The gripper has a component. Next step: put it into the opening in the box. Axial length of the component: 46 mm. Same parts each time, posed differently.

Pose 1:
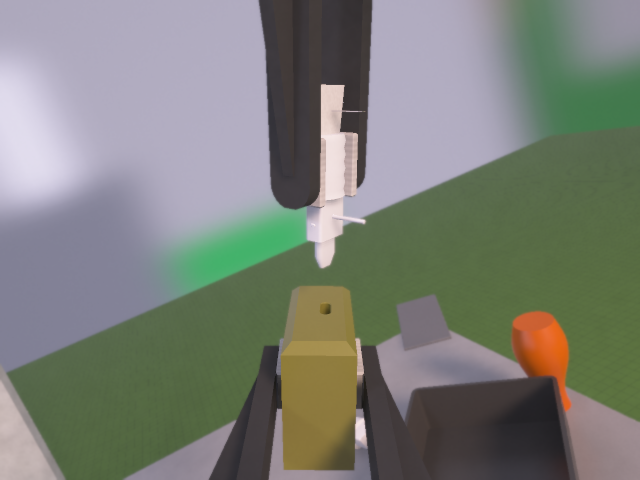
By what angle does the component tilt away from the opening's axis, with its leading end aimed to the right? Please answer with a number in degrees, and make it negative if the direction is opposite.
0

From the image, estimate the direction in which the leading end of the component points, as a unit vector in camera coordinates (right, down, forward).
[0.00, 0.96, 0.29]

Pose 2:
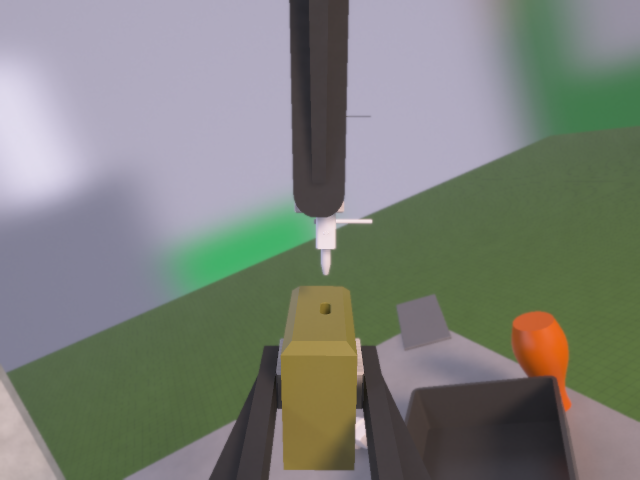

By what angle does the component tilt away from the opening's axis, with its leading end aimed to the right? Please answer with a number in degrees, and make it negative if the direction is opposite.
0

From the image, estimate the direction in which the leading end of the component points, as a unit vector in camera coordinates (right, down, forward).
[0.00, 0.96, 0.28]

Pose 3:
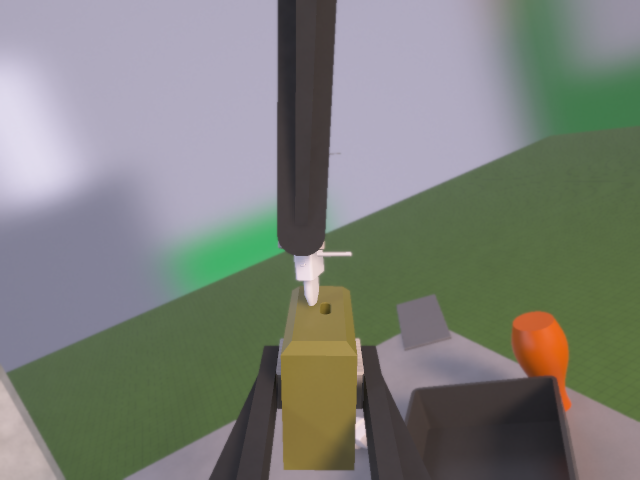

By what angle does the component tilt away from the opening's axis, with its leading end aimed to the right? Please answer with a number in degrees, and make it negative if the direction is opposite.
4

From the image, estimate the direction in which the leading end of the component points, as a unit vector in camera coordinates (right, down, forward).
[0.08, 0.98, 0.18]

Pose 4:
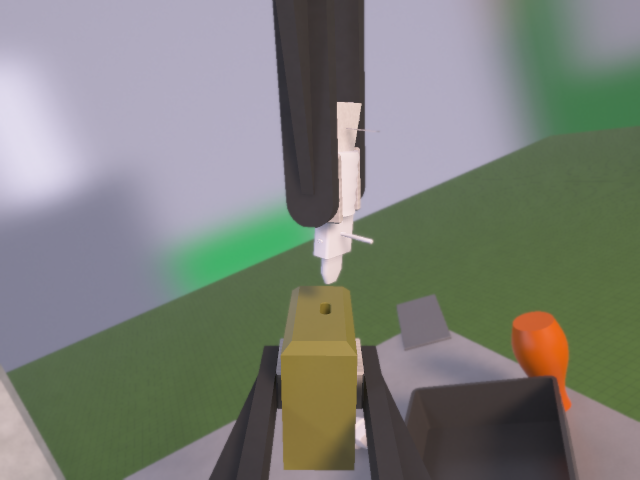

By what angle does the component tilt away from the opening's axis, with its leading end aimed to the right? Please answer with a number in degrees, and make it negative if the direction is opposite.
-3

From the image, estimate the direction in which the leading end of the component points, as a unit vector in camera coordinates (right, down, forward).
[-0.06, 0.96, 0.28]
